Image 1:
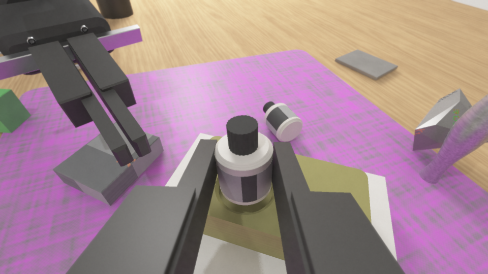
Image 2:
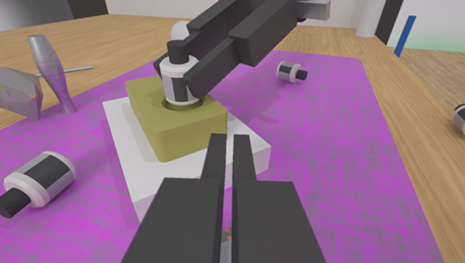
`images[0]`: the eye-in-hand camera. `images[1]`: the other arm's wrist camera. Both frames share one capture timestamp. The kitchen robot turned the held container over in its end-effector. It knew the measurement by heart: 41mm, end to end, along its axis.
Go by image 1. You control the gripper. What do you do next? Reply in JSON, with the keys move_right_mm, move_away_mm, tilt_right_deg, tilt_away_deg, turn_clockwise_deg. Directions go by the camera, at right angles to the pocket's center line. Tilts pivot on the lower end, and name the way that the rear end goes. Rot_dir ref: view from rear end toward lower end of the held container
{"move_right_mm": 0.0, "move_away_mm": 1.0, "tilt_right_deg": 4, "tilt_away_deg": -4, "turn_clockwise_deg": 0}
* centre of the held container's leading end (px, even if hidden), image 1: (245, 185)
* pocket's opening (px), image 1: (245, 186)
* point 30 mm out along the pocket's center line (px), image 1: (247, 148)
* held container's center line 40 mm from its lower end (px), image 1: (242, 125)
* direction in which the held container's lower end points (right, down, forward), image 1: [0.03, 0.76, 0.65]
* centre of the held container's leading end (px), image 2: (184, 97)
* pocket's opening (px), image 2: (183, 100)
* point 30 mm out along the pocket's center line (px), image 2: (178, 61)
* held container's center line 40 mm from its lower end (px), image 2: (177, 44)
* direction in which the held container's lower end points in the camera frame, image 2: [-0.02, 0.77, 0.64]
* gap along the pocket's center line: 2 mm
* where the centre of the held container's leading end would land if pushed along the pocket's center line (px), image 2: (184, 100)
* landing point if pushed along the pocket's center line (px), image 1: (245, 187)

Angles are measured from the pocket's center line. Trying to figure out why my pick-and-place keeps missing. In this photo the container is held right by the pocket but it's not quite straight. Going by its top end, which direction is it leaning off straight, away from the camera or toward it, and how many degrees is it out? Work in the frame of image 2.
Toward the camera, 5°

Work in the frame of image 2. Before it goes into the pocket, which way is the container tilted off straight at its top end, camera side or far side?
Camera side
